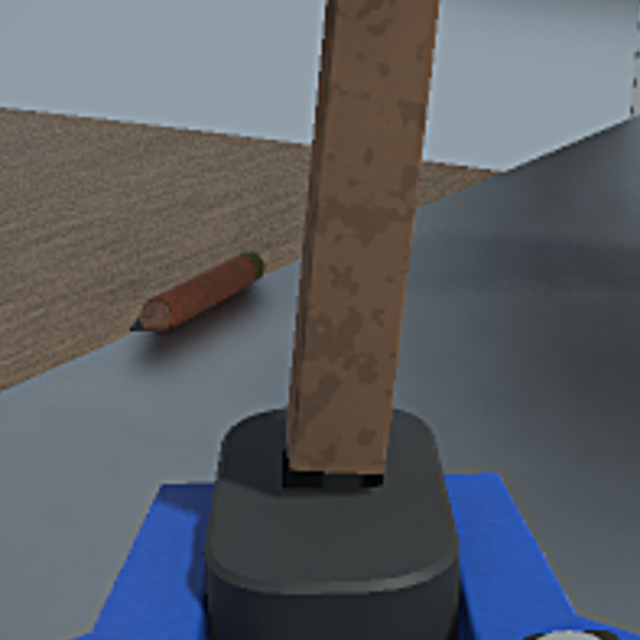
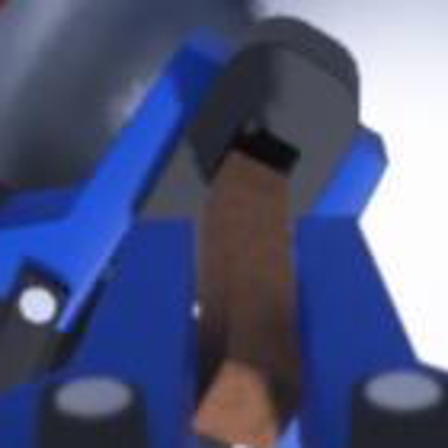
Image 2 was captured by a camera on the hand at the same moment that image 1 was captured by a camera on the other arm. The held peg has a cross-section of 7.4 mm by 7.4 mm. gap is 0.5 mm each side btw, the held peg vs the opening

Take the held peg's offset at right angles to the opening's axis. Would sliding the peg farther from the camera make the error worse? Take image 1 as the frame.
No
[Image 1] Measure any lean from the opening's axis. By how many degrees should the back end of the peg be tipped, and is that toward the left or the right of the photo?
7.1°, toward the left.
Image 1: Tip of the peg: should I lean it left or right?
Right.
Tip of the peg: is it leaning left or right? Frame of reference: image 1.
Left.
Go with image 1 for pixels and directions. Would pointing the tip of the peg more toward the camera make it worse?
No
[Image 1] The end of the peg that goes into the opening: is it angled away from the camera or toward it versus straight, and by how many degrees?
Away from the camera, 1.8°
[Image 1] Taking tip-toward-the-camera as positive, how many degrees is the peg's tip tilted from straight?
-1.8 degrees
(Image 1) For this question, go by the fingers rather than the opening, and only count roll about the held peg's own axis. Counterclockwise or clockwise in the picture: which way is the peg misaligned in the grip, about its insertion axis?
clockwise
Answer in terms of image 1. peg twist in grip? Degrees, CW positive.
+27.4°
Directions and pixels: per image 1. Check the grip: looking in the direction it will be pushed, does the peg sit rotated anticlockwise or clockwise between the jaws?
It sits rotated clockwise between the jaws.
